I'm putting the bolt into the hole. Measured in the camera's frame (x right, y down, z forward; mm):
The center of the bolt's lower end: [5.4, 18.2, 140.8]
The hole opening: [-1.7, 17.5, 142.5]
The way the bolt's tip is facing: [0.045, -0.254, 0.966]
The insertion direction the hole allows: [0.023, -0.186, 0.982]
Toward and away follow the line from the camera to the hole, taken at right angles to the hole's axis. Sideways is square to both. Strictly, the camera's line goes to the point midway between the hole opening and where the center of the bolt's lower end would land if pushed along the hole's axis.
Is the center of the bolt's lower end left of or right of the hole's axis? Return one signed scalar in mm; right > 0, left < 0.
+7

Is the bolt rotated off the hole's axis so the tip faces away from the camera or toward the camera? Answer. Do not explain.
Toward

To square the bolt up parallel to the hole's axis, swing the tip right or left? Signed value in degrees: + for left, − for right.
+1
